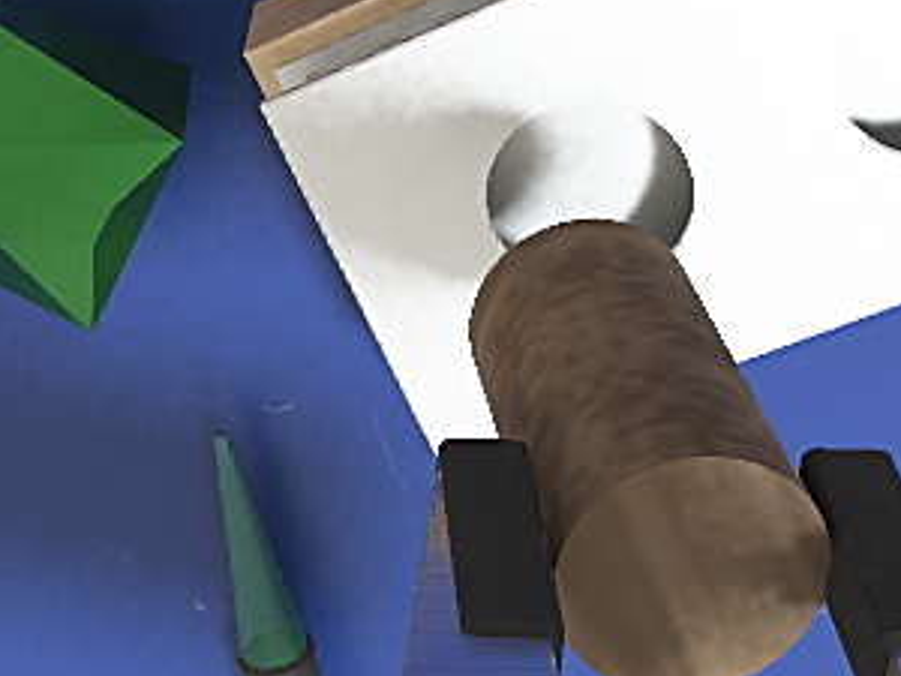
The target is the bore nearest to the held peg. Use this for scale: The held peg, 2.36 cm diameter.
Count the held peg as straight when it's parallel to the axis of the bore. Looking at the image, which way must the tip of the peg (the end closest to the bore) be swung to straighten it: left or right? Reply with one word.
right

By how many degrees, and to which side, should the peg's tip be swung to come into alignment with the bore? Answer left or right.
12 degrees, right

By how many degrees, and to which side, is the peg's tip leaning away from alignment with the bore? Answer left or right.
12 degrees, left

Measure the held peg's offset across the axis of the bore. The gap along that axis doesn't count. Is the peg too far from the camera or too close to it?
Too far from the camera, by 1.1 mm.

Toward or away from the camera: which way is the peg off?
Away from the camera
